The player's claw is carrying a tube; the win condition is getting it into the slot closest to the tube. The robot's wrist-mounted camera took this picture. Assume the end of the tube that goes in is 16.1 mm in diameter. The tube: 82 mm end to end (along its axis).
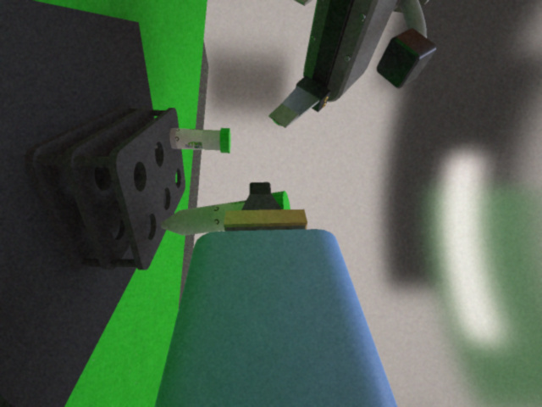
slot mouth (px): x=151, y=226
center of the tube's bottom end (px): x=162, y=225
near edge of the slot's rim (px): x=146, y=226
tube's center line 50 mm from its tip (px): x=235, y=215
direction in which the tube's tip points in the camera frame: [-0.96, 0.14, 0.24]
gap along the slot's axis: 8 mm
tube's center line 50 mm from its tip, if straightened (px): x=241, y=226
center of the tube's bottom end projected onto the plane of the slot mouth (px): x=150, y=225
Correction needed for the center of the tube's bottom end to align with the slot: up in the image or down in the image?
down
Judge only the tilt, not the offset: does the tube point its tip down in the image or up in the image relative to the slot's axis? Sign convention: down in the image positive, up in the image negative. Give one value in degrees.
7
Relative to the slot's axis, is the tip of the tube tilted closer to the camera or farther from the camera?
farther
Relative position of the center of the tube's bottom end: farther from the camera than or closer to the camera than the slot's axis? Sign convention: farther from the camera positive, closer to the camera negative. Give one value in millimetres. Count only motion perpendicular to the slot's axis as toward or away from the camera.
-2
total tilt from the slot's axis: 21 deg
